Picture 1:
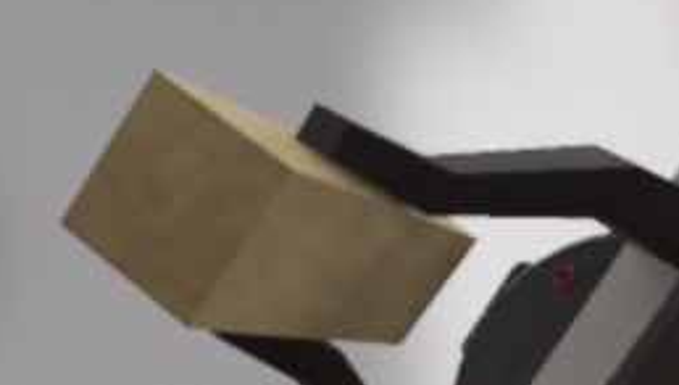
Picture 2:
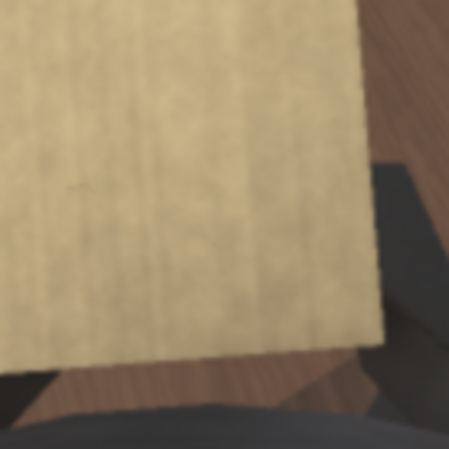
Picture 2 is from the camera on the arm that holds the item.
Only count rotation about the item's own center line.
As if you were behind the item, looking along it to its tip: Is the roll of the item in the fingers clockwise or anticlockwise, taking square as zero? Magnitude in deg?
Anticlockwise, 4°
